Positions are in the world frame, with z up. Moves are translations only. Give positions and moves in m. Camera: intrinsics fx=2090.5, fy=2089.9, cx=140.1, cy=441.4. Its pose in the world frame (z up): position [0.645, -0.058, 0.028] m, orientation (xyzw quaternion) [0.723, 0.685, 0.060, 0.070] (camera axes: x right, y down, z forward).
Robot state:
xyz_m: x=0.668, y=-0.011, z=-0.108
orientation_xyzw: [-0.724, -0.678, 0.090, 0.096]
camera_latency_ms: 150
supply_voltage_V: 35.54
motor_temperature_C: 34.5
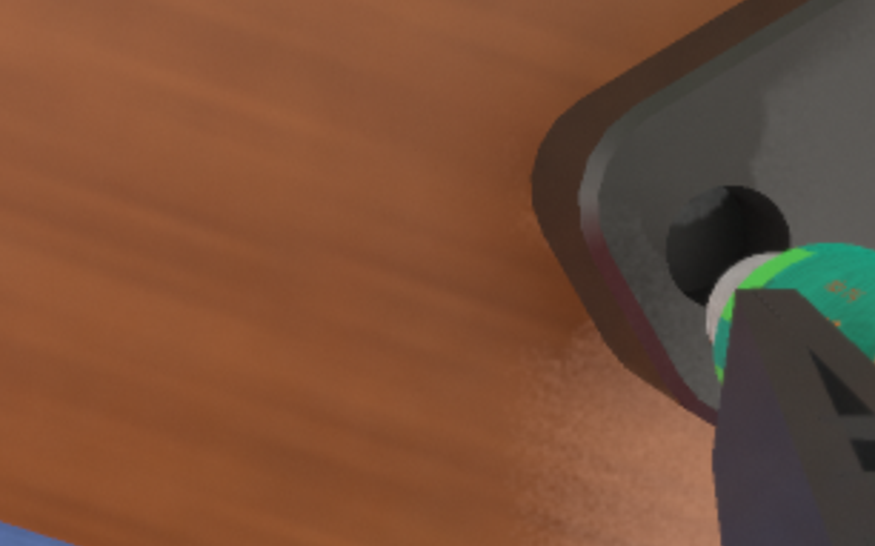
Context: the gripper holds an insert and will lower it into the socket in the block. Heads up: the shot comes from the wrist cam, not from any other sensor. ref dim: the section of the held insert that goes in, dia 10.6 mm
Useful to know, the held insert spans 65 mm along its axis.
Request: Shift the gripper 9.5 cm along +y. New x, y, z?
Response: x=0.668, y=0.084, z=-0.108
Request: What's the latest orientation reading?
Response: [-0.724, -0.678, 0.090, 0.096]
